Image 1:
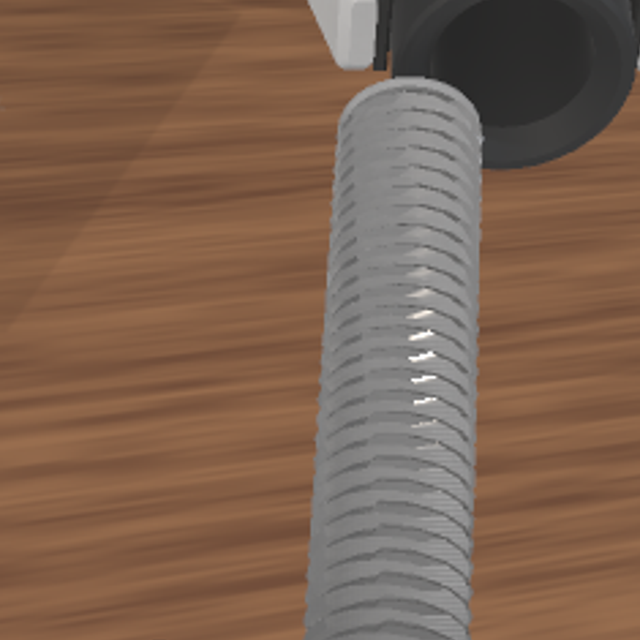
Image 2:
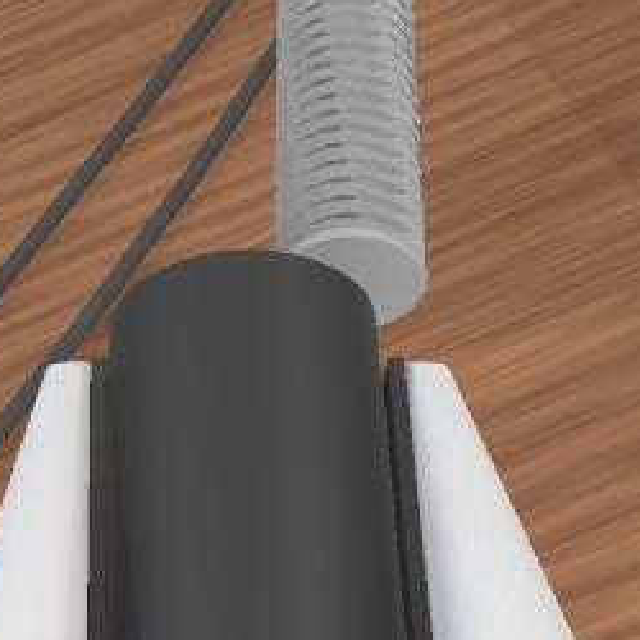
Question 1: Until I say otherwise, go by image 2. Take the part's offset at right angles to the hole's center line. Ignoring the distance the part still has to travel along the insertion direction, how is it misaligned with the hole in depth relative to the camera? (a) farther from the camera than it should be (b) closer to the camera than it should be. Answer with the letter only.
a
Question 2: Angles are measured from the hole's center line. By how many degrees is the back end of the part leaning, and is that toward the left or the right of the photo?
3°, toward the right.
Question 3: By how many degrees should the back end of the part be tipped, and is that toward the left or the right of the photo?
3°, toward the left.
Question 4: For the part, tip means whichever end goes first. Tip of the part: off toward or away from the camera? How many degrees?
Toward, 6°
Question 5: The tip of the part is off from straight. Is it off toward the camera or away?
toward
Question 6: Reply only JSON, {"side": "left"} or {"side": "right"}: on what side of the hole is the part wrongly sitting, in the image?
{"side": "right"}
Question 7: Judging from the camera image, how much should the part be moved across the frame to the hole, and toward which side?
8.5 mm toward the left
